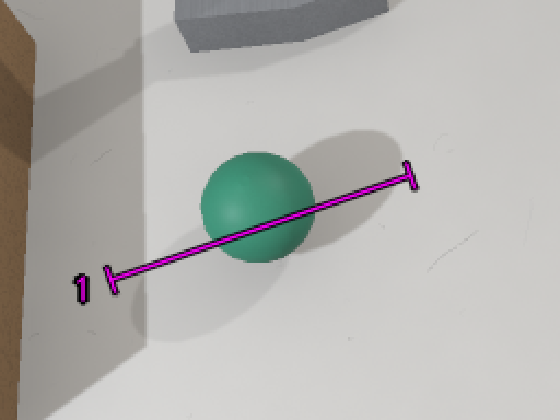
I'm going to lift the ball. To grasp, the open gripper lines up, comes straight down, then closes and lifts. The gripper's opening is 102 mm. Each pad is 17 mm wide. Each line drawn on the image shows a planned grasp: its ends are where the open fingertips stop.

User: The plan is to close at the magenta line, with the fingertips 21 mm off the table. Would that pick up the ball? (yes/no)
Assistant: yes
